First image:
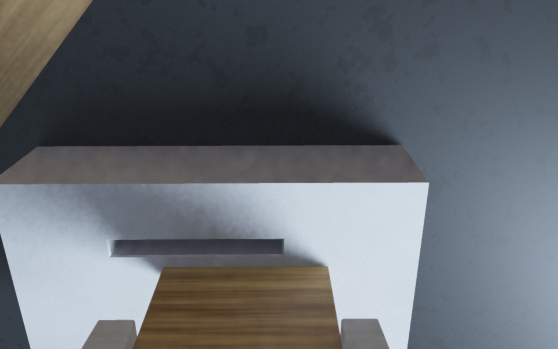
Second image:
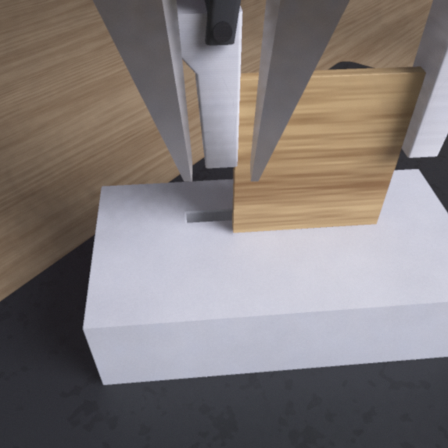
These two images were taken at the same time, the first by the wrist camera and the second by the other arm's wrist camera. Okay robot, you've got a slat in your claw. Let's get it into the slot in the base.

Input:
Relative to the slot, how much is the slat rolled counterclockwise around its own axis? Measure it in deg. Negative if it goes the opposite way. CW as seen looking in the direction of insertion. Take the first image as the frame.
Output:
0

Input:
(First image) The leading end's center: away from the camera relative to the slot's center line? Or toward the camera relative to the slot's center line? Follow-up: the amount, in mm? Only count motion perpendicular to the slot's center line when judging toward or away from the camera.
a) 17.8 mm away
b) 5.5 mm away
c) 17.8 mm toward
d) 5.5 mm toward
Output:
b

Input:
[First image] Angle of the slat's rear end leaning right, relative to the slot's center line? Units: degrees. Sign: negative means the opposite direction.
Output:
0
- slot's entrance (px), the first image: x=196, y=247
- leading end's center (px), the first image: x=245, y=271
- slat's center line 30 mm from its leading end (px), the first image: x=239, y=337
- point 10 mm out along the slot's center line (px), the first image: x=190, y=266
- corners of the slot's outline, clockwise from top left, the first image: x=108, y=240, x=282, y=239, x=282, y=255, x=110, y=255
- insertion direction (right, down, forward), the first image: [-0.01, -0.39, 0.92]
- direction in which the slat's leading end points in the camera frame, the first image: [-0.01, -0.39, 0.92]
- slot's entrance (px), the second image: x=258, y=212
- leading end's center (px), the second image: x=304, y=225
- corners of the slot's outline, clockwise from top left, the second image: x=186, y=212, x=327, y=204, x=331, y=213, x=186, y=222
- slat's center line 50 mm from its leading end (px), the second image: x=328, y=91
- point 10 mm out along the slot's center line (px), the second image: x=260, y=191
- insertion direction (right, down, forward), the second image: [0.00, 0.67, 0.74]
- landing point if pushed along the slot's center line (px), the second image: x=304, y=225
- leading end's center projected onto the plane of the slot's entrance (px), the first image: x=245, y=271
